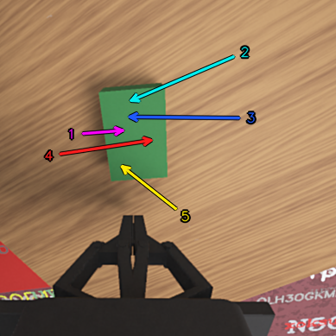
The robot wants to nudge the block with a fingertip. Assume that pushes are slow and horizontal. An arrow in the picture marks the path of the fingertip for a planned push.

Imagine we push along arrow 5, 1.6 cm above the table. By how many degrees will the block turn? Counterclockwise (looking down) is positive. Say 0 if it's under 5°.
-16
